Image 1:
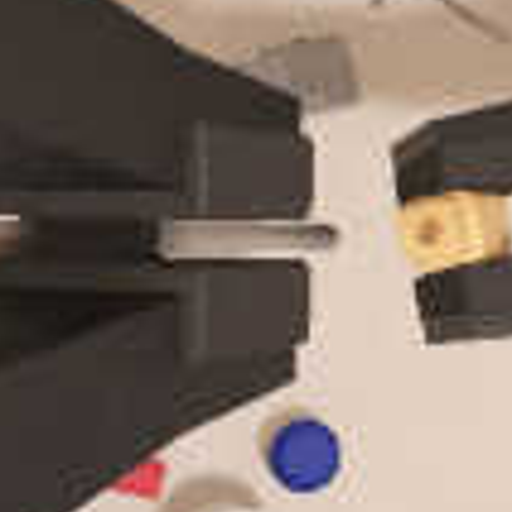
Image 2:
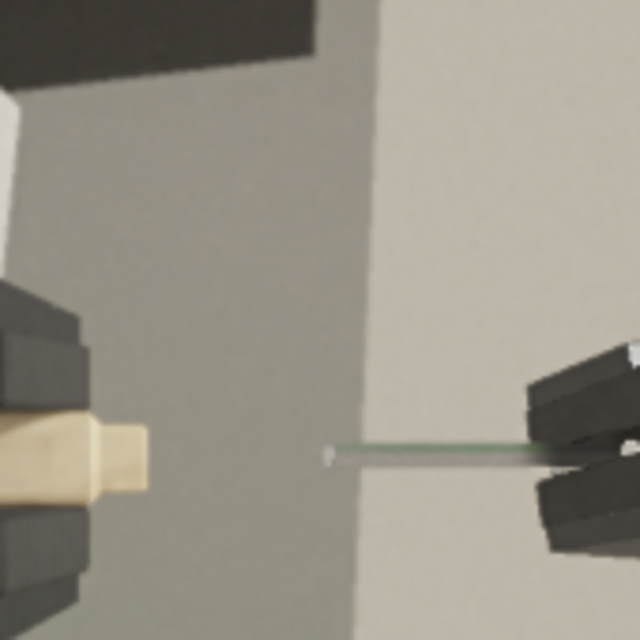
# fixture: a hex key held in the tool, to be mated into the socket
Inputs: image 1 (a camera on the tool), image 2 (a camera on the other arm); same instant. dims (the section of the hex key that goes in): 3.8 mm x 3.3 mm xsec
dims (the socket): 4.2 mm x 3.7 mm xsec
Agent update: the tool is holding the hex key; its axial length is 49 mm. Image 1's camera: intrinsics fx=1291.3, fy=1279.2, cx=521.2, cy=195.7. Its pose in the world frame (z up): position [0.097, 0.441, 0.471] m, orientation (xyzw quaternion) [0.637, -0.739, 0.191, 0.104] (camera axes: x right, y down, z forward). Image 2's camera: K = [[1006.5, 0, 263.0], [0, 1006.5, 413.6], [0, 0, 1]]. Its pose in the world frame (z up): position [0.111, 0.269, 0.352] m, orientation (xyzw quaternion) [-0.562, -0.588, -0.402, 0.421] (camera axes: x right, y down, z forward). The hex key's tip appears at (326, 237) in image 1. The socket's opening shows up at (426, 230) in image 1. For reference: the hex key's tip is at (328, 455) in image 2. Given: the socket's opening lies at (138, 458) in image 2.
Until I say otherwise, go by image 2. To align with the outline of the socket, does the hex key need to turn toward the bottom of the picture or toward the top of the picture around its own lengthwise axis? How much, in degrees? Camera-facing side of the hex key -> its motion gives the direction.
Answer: Unclear from this view: somewhere between 12° up and 32° down. A closer look or another angle would help.

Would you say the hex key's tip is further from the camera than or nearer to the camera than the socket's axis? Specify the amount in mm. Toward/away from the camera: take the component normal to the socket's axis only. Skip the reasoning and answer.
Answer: further, 3 mm

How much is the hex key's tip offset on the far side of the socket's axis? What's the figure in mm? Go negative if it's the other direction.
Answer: 3

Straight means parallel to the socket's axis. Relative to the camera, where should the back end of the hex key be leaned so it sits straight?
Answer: Away from the camera
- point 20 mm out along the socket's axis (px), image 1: (371, 231)
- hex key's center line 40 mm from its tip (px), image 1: (166, 236)
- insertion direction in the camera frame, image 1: [0.28, 0.02, 0.96]
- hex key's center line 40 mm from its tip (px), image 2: (585, 454)
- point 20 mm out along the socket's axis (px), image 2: (292, 457)
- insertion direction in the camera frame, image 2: [-0.93, -0.01, -0.37]
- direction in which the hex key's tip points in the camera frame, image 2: [-0.95, -0.01, -0.31]
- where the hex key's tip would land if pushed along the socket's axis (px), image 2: (132, 457)
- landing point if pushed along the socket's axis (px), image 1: (405, 235)
